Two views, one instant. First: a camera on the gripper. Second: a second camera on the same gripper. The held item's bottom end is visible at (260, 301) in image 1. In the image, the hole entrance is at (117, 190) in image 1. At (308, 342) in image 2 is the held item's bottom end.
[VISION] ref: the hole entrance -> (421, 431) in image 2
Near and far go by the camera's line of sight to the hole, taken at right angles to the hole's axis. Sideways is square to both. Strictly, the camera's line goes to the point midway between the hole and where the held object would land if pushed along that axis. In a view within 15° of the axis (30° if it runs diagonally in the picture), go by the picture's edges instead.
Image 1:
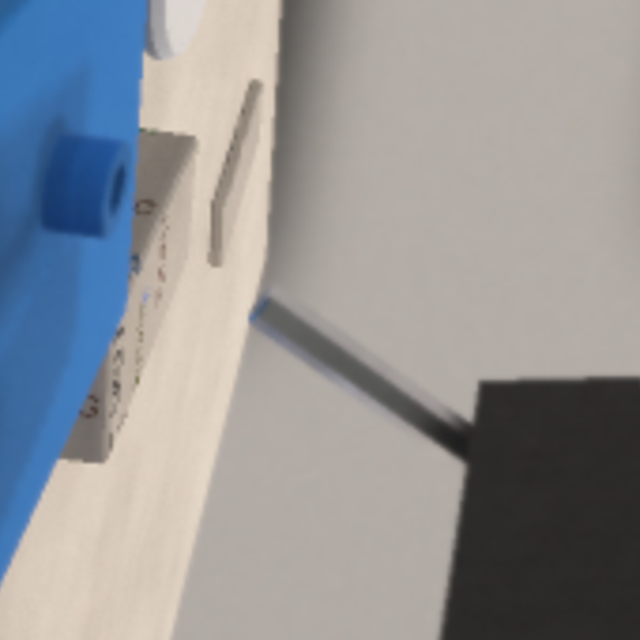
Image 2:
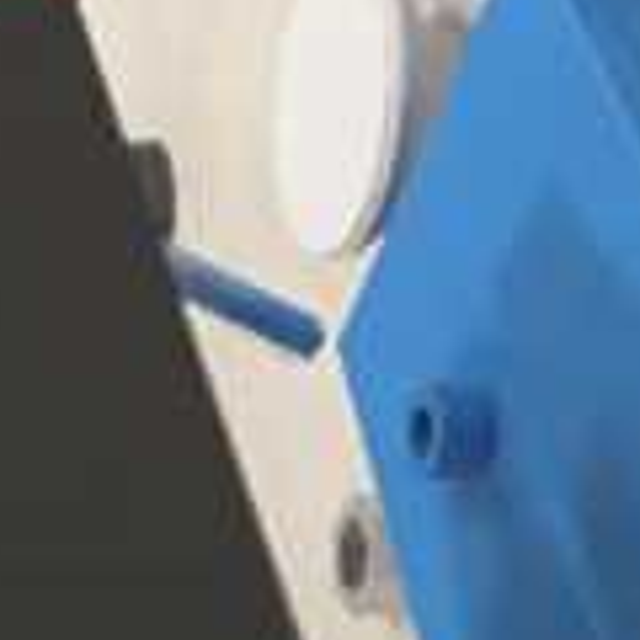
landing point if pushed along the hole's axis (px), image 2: (460, 343)
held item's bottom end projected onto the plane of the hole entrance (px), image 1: (114, 282)
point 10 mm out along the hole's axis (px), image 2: (312, 432)
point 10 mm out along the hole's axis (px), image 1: (231, 205)
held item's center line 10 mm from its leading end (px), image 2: (224, 302)
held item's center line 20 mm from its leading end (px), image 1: (425, 419)
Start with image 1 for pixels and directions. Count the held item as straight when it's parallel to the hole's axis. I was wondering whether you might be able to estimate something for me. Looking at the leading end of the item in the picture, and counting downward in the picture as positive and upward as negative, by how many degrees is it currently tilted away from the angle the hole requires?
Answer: -27°
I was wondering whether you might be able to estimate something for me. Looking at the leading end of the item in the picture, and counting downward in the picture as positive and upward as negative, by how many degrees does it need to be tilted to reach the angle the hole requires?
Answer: +27°
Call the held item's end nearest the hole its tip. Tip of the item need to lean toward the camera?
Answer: No
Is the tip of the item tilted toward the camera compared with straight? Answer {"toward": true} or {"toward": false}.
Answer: {"toward": true}
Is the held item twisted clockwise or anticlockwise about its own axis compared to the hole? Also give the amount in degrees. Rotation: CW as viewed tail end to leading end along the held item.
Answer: 0°
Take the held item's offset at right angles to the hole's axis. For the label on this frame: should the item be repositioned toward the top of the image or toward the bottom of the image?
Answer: Top
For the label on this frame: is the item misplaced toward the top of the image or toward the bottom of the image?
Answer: Bottom
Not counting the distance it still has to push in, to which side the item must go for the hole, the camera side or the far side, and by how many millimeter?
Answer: To the camera side, 6.9 mm.
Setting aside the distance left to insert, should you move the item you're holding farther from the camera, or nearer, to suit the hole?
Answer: Nearer
